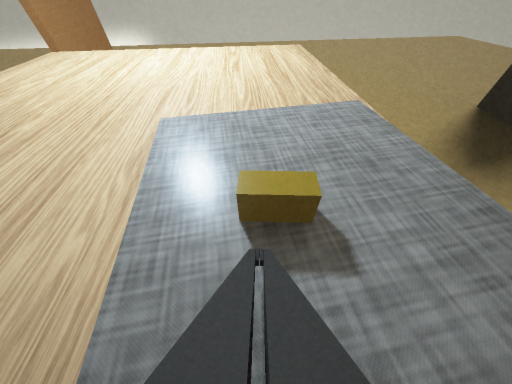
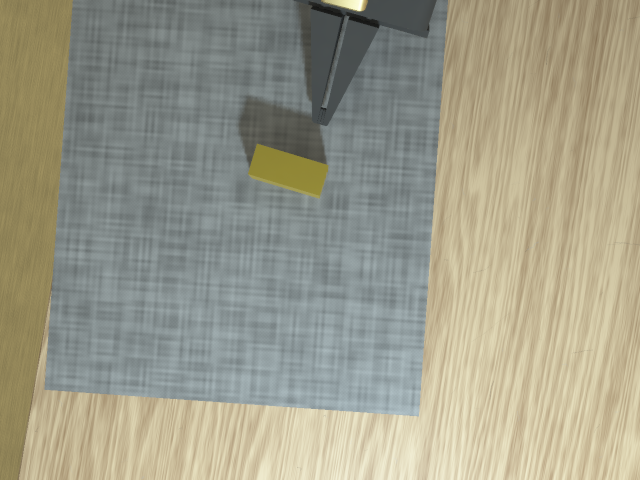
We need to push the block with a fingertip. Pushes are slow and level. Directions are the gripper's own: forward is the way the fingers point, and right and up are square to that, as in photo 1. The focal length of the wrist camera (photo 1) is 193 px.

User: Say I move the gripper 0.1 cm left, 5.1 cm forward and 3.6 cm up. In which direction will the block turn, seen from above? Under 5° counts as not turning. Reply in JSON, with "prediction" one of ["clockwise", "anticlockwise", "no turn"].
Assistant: {"prediction": "clockwise"}
